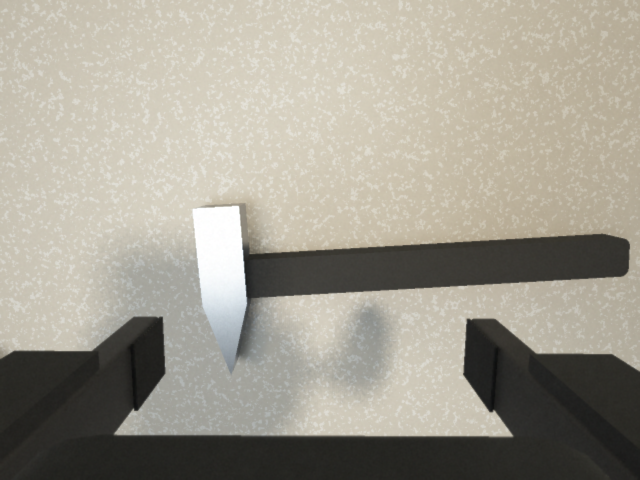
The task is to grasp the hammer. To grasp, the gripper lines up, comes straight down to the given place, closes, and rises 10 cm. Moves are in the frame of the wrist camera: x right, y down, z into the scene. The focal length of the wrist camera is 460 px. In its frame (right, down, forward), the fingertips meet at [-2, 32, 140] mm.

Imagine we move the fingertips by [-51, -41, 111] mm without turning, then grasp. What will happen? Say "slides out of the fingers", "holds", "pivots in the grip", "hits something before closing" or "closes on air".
holds
